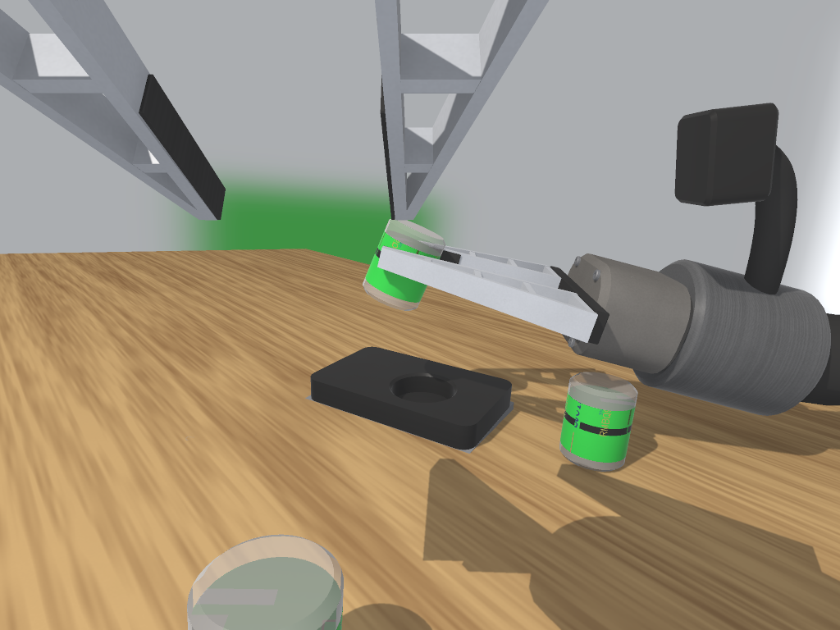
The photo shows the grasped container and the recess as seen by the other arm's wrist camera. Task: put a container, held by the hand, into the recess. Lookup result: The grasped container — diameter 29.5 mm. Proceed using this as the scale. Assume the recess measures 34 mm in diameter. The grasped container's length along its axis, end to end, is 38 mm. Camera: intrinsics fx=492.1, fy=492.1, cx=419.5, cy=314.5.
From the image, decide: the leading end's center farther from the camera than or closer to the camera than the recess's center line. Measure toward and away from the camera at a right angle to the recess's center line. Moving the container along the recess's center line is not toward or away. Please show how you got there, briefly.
Leading end at (388, 298), recess at (423, 386)
Gap along the axis ≈ 49.5 mm
Pushed straight in, it lands at (386, 389)
Its miss has a component of 3.5 px closer to the camera
Scale that way ≈ 0.82 px/mm
Offset = 3.5 / 0.82 = 4.3 mm
So: Closer
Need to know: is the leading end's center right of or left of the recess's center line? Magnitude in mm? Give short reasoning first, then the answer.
Leading end at (388, 298), recess at (423, 386)
Gap along the axis ≈ 49.5 mm
Pushed straight in, it lands at (386, 389)
Its miss has a component of 36.3 px left
Scale that way ≈ 1.88 px/mm
Offset = 36.3 / 1.88 = 19.3 mm
So: Left, 19.3 mm
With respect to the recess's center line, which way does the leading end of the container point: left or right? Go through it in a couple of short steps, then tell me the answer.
Leading end at (388, 298)
30 mm back along its center line: (412, 243)
If it were straight, that would be at (390, 238)
The difference has a component of 22.7 px right
At about 2.08 px/mm, that's 22.7 / 2.08 = 10.9 mm
Its rear end leans asin(10.9 / 30) = 21° that way, so its leading end points left
So: Left
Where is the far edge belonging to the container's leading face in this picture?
(390, 292)
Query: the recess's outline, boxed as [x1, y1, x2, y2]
[391, 373, 454, 401]
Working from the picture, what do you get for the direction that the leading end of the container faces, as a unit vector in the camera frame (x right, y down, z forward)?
[-0.40, 0.88, 0.27]
